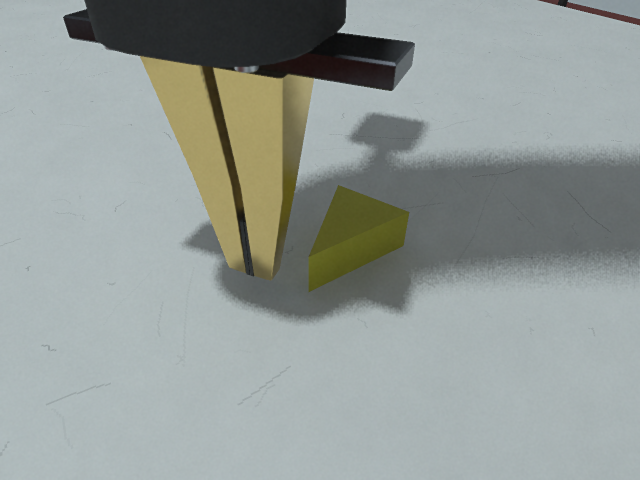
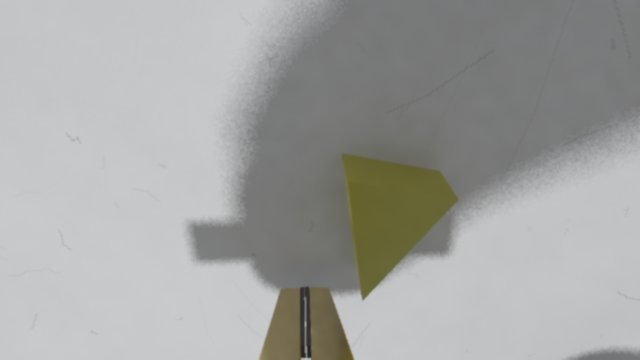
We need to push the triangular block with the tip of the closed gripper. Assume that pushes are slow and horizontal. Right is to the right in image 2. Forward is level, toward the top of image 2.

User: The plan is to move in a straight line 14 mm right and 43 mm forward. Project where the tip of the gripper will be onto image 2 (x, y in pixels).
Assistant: (346, 189)

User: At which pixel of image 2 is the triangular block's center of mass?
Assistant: (383, 215)

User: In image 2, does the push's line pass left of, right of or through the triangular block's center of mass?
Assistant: Left of it

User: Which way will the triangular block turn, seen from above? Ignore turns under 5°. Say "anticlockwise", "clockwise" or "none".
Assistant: clockwise
